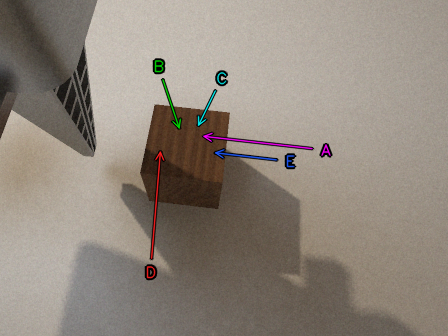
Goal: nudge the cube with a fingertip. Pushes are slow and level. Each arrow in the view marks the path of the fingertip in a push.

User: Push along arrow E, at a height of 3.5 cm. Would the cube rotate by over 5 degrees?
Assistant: No
